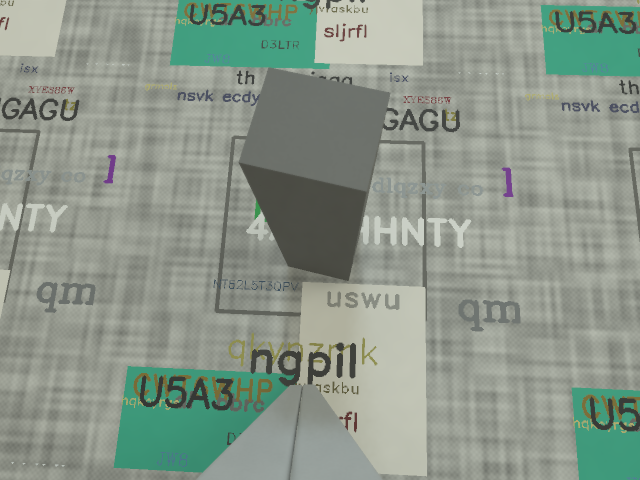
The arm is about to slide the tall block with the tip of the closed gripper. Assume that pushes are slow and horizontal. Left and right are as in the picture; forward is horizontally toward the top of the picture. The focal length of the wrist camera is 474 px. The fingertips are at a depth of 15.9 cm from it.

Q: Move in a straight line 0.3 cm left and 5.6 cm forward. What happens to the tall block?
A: It slides, and turns clockwise by about 30° (seen from above).

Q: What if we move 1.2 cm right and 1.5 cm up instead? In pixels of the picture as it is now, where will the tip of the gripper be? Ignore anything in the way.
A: (340, 406)
